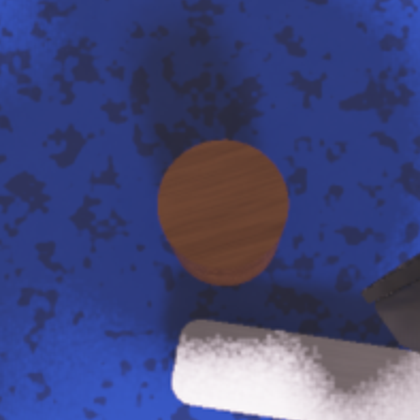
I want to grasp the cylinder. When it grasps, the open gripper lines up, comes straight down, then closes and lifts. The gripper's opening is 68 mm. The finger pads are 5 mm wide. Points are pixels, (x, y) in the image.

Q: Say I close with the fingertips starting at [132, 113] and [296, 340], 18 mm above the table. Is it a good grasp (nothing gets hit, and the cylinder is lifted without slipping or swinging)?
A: Yes.
